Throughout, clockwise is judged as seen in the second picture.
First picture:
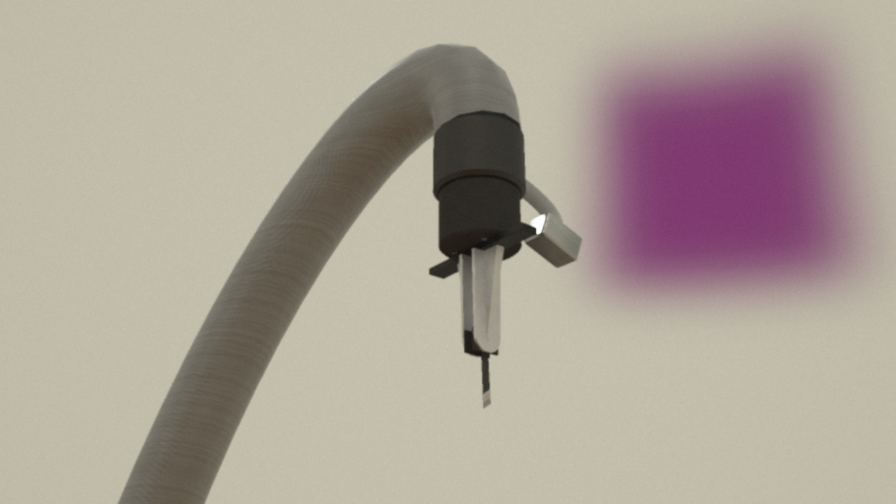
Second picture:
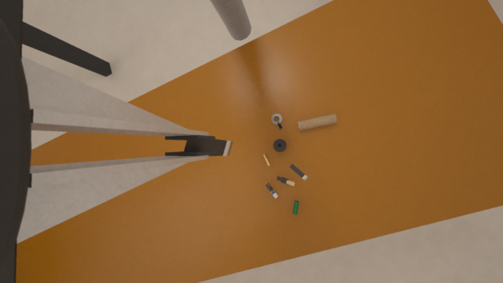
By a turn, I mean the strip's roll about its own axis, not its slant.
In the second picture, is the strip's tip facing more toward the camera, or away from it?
away
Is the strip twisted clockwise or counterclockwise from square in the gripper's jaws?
clockwise
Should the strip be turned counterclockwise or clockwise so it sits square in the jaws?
counterclockwise
